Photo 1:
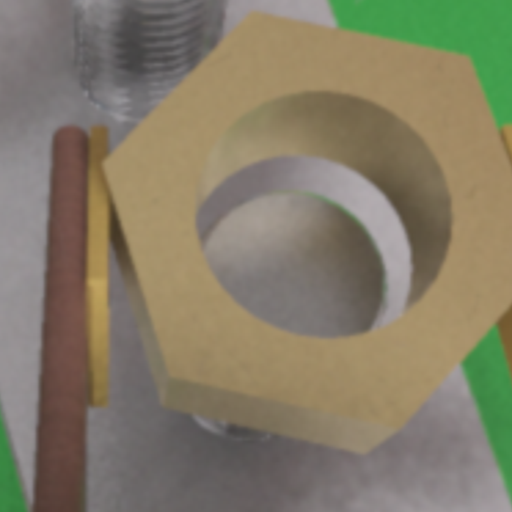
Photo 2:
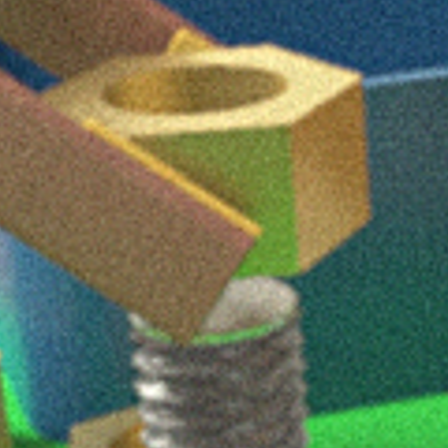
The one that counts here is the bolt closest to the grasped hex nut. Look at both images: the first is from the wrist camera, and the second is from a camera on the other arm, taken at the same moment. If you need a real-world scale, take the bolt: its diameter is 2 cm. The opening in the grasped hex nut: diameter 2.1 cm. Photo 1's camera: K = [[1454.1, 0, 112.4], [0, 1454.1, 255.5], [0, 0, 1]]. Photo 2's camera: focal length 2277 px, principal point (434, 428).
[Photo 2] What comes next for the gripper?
It's lined up and straight, so push it straight on.
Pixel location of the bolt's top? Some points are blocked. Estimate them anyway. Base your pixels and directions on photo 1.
(290, 281)
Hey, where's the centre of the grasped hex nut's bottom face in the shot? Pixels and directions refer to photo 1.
(297, 262)
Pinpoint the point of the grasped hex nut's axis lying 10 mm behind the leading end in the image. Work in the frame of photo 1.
(312, 234)
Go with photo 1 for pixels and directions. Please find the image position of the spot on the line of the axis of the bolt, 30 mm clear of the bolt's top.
(336, 193)
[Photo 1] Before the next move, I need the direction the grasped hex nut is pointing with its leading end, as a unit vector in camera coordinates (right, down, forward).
[0.00, 0.25, 0.97]
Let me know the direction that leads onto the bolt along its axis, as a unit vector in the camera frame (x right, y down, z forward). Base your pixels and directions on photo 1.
[0.00, 0.25, 0.97]
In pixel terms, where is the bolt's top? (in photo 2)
(214, 301)
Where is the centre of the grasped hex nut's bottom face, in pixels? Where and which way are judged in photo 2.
(208, 234)
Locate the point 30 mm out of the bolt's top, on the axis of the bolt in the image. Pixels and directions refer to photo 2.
(191, 45)
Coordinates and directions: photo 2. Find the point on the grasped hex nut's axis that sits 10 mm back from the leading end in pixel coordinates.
(200, 150)
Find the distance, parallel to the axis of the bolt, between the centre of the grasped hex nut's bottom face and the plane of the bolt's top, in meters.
0.0080 m
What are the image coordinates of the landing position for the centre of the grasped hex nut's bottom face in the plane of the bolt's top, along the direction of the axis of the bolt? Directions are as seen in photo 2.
(213, 300)
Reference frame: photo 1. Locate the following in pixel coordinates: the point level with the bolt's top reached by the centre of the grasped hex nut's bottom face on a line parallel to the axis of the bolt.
(287, 282)
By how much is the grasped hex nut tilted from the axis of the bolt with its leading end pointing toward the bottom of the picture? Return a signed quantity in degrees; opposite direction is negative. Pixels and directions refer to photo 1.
0.2
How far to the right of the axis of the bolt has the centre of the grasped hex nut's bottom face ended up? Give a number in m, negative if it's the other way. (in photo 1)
-0.0003
